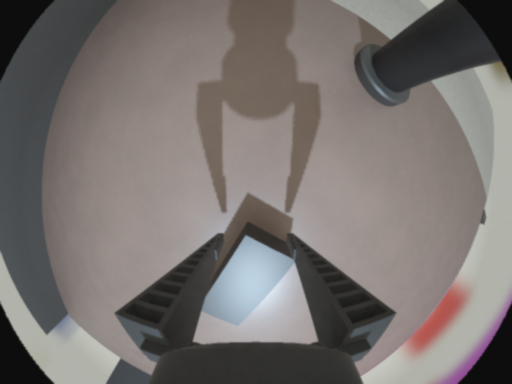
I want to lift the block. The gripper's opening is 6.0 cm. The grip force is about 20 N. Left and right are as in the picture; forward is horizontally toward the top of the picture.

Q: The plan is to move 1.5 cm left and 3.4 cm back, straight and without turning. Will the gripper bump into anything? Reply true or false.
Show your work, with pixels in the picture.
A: Path of the gripper's tip: (255, 238) to (240, 267)
Height above the table: 2.7 cm to 2.7 cm
After 0.9 cm, a finger hits the block at (284, 255).
Answer: true

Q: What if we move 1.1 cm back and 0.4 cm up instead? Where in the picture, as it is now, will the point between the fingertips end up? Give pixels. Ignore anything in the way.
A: (255, 250)

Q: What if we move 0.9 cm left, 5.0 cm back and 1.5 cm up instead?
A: (246, 288)
